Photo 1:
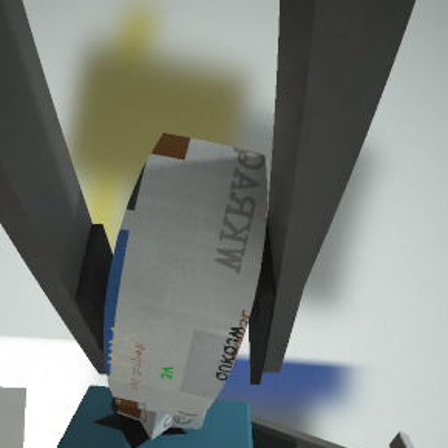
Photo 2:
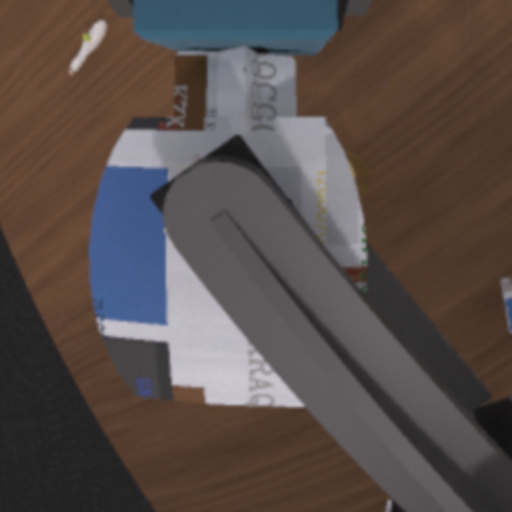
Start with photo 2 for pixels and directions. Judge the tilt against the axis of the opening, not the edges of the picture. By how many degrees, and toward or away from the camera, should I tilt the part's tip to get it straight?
7.4 degrees, toward the camera.
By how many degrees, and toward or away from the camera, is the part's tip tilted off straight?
7.4 degrees, away from the camera.
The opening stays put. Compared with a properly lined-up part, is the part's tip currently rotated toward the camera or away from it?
The tip is rotated 7.4° away from the camera.
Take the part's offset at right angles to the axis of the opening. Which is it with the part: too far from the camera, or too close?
Too close to the camera, 3.6 mm.
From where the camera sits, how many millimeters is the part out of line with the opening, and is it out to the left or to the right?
2.1 mm, to the left
